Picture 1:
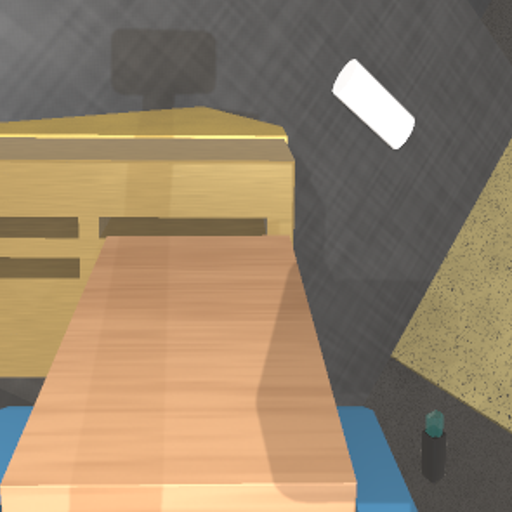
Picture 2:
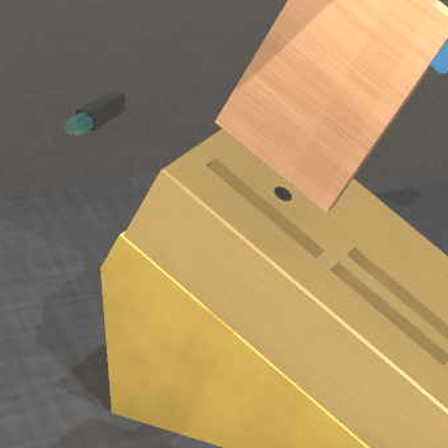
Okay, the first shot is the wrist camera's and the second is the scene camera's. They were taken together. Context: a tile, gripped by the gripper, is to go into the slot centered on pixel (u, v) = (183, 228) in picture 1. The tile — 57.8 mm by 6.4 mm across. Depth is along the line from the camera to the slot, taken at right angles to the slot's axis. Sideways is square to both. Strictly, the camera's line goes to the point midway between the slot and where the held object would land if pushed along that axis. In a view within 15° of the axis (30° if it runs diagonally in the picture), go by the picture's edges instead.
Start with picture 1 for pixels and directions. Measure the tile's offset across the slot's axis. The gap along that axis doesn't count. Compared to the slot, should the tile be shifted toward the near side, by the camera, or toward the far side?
Toward the far side, 2.6 mm.

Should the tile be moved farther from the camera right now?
Yes

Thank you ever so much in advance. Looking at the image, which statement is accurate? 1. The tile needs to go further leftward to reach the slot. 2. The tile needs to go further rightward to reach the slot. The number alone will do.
1

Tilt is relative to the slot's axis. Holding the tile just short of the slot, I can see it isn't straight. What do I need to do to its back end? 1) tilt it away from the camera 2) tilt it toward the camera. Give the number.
2
